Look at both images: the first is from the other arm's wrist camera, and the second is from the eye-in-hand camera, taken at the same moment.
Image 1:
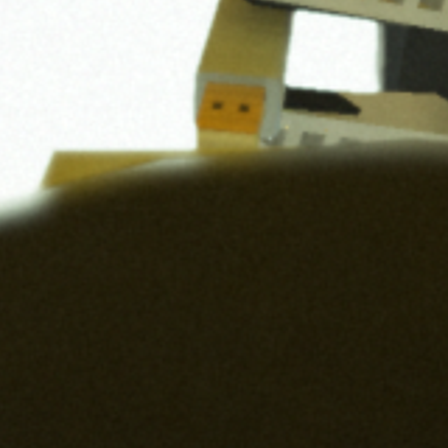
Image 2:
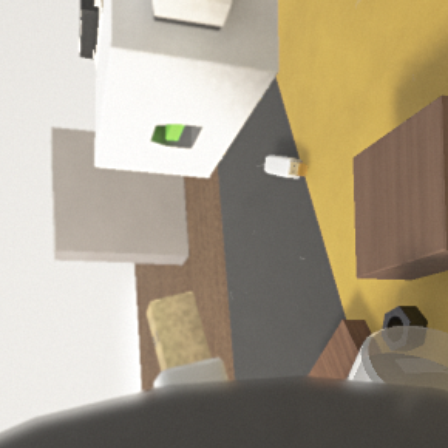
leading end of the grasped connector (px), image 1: (224, 154)
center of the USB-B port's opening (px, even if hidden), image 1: (226, 249)
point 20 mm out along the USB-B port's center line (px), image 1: (221, 173)
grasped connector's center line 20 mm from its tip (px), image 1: (242, 77)
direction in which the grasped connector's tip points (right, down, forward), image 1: [-0.15, 0.54, -0.83]
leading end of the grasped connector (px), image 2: (168, 302)
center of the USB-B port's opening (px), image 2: (175, 135)
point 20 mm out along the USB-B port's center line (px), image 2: (174, 248)
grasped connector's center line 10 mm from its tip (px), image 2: (183, 358)
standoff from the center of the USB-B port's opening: 0.0297 m
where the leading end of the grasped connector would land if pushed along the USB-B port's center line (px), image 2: (169, 133)
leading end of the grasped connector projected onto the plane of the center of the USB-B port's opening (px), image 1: (233, 260)
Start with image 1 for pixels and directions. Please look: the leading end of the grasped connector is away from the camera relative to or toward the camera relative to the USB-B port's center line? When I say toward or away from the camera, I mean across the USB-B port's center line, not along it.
away
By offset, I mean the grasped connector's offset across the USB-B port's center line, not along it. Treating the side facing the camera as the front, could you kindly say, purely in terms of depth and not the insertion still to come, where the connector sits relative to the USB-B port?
Behind it
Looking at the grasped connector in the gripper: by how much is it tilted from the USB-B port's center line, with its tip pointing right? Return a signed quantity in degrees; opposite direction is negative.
-10
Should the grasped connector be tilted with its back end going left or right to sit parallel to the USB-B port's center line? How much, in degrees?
10 degrees left
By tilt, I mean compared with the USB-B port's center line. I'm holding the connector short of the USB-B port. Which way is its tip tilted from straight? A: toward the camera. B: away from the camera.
B
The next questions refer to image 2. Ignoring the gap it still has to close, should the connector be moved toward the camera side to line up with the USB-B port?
No
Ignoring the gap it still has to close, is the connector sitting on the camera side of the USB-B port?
Yes
